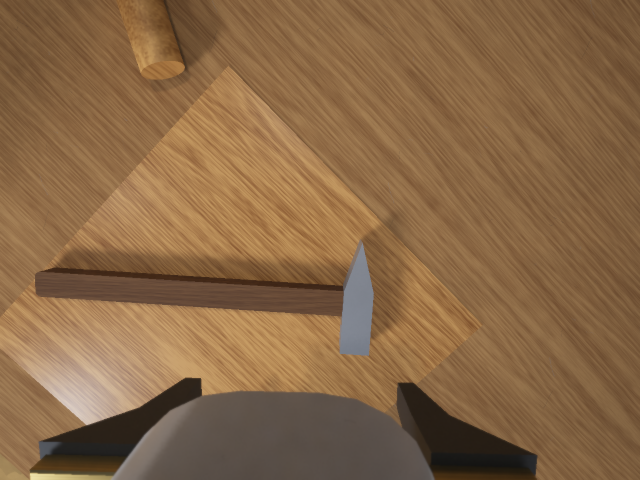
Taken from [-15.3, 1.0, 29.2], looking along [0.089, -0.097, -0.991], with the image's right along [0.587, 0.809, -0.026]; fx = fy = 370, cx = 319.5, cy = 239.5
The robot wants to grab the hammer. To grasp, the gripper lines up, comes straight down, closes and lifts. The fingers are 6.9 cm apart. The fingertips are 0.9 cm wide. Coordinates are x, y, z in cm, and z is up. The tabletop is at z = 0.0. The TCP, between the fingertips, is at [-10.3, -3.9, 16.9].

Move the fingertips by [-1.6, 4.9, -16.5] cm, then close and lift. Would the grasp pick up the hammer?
No.

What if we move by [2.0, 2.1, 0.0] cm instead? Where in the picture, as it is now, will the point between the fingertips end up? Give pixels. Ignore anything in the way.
[381, 402]

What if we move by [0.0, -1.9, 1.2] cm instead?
[248, 443]

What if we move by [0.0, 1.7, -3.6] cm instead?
[335, 327]

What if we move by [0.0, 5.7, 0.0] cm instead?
[434, 301]

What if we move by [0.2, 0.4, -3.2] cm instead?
[315, 352]

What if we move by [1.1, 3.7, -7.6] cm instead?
[376, 296]

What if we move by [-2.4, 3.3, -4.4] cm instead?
[333, 261]
